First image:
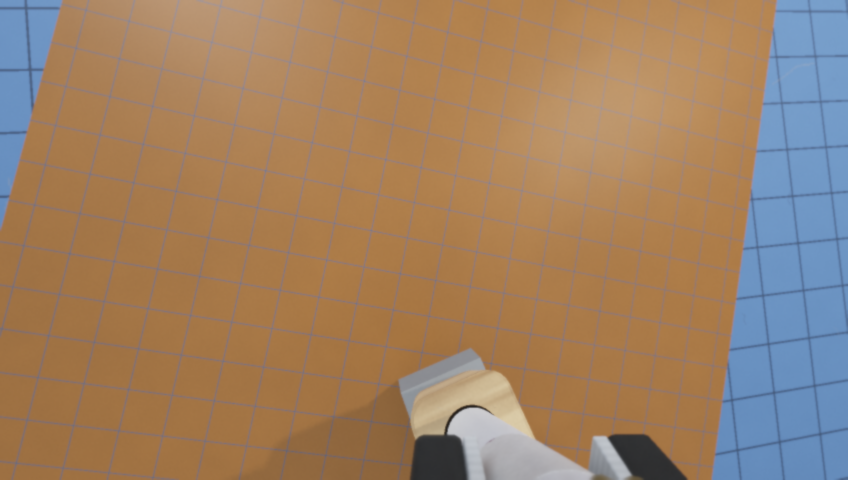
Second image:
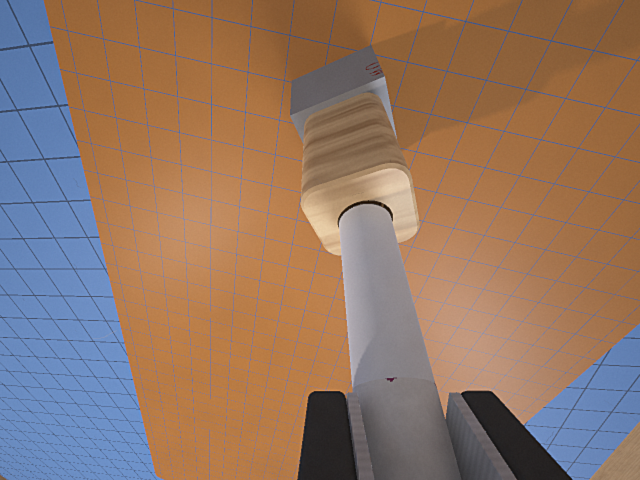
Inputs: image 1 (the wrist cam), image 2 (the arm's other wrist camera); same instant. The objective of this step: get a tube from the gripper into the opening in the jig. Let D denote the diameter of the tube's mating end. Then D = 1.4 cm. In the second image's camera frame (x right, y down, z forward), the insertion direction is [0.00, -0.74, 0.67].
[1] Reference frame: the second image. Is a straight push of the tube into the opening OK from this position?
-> Yes. It's lined up and straight, so push it straight in.
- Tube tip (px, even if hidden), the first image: [474, 437]
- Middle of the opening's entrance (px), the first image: [473, 437]
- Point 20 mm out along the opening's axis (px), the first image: [487, 454]
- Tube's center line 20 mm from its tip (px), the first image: [489, 455]
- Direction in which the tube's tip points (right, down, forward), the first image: [-0.01, 0.35, 0.94]
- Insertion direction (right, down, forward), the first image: [-0.01, 0.35, 0.94]
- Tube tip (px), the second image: [364, 221]
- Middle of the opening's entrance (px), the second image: [365, 221]
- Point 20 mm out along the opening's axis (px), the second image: [376, 284]
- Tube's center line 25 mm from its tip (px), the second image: [378, 304]
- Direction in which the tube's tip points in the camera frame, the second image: [0.00, -0.74, 0.67]
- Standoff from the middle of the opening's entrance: 0.2 mm
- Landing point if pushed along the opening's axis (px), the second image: [364, 220]
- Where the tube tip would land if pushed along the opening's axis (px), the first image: [474, 437]

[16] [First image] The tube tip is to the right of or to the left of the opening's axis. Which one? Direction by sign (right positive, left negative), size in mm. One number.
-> 0.2
